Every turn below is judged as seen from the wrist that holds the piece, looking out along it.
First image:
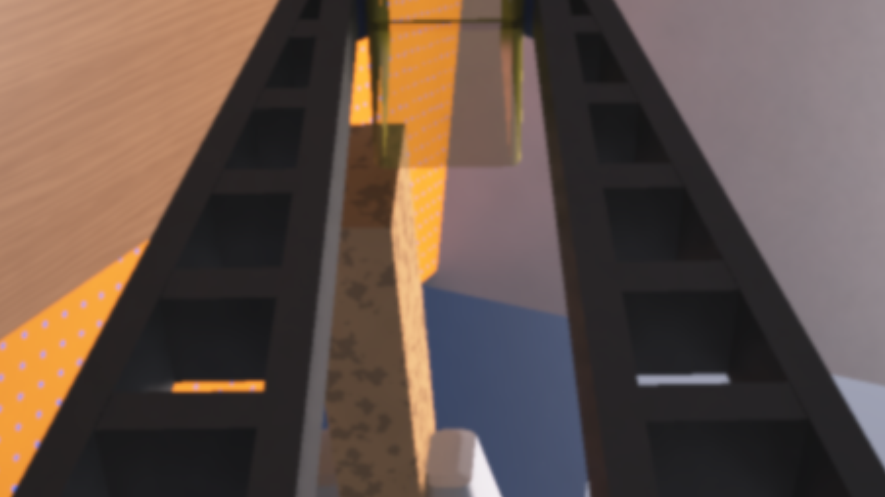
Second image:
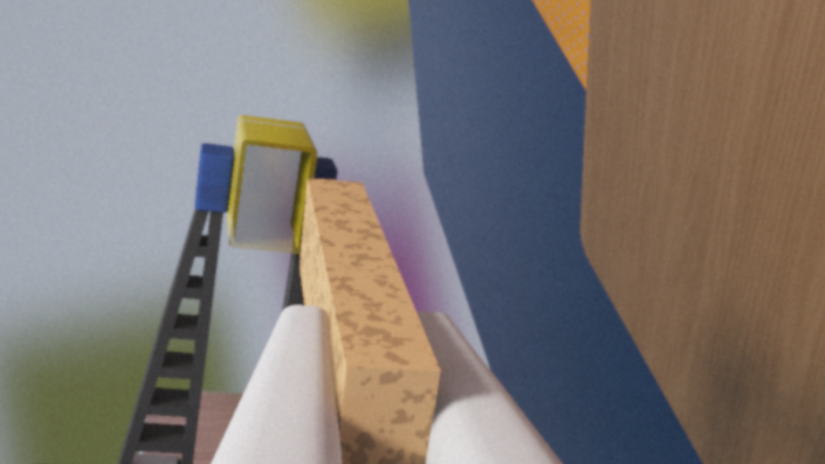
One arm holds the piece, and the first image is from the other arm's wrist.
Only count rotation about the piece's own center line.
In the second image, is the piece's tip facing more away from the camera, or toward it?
Away

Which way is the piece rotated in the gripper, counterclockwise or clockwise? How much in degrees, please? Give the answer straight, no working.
0.0°

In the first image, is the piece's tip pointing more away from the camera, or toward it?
Toward
